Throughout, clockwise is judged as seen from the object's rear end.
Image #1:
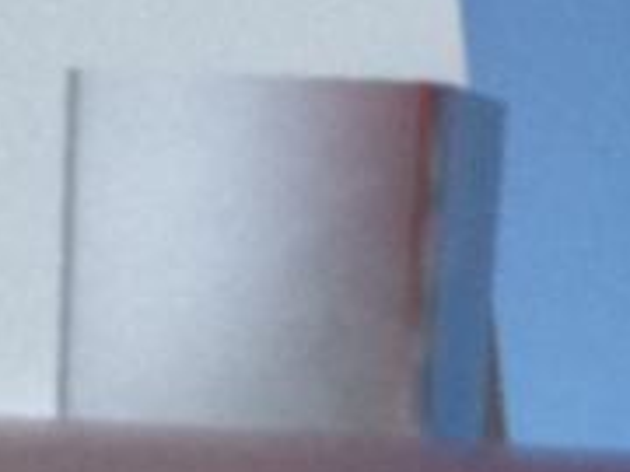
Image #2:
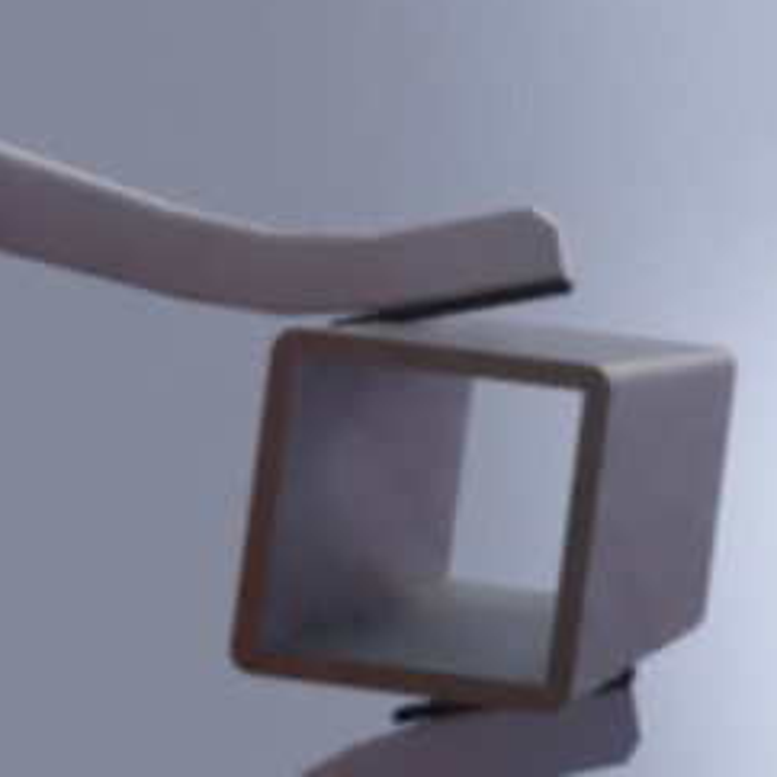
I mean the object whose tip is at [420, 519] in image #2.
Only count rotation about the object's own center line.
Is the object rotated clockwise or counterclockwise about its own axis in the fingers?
Counterclockwise

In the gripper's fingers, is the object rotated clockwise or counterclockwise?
Counterclockwise
